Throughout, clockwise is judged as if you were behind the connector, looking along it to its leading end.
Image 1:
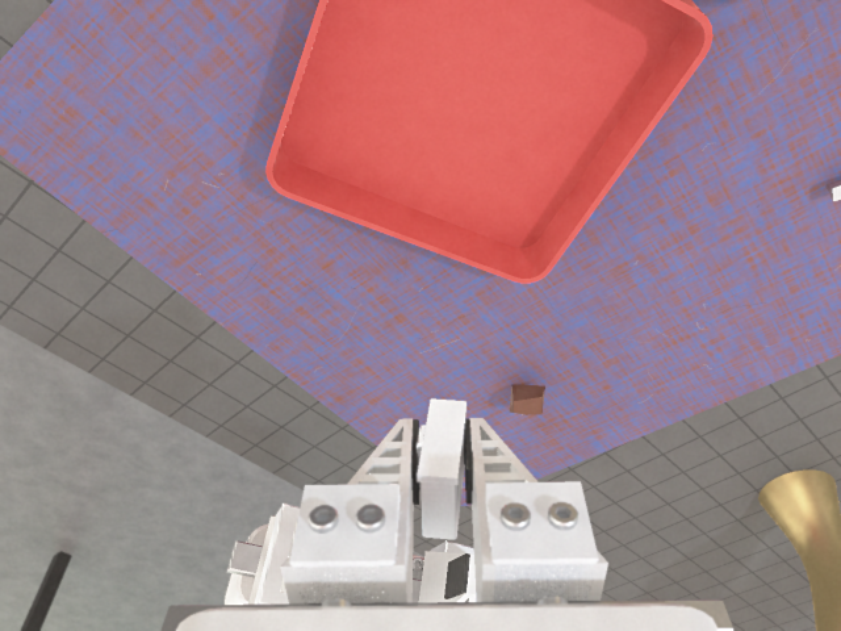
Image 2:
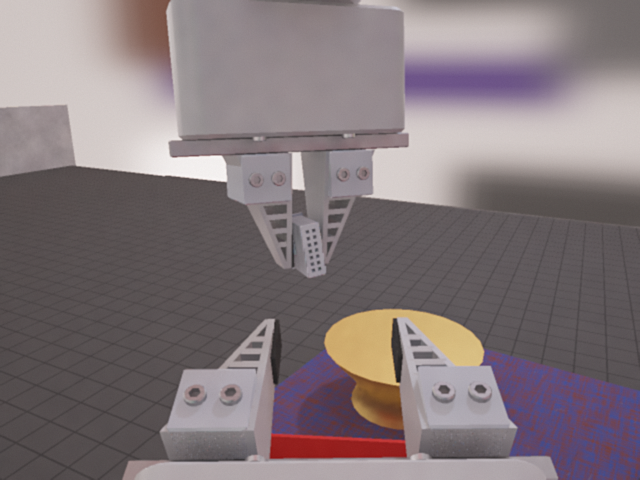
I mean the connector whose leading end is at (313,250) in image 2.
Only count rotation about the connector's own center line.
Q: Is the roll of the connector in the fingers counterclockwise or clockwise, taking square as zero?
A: clockwise
